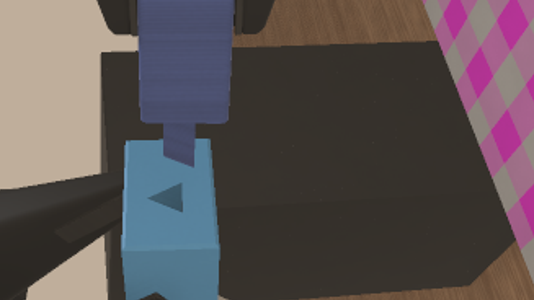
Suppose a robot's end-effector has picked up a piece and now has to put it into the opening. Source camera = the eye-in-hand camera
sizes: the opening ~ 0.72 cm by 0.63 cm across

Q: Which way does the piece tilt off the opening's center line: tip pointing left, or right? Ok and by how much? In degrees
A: 1 degree left

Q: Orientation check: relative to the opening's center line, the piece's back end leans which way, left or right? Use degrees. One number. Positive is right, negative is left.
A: 1

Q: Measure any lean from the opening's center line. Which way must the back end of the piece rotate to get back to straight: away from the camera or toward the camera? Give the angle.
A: Toward the camera, 5°

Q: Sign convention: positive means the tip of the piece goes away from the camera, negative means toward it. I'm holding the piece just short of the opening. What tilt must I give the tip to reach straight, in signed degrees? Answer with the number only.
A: 5

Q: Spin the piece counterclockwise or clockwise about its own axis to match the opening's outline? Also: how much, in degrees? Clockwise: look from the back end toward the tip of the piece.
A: 2 degrees counterclockwise

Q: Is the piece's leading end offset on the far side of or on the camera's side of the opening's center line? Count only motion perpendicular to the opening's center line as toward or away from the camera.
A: camera's side

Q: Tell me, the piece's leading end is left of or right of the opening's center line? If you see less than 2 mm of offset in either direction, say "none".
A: right

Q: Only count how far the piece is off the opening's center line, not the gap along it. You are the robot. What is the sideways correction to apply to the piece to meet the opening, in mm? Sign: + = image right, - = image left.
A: -2 mm
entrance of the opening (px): [170, 197]
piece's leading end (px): [183, 156]
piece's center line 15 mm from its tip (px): [184, 81]
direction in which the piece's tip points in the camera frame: [-0.01, 0.82, 0.58]
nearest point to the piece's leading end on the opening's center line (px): [169, 150]
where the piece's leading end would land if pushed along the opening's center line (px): [184, 203]
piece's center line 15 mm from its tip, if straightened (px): [182, 86]
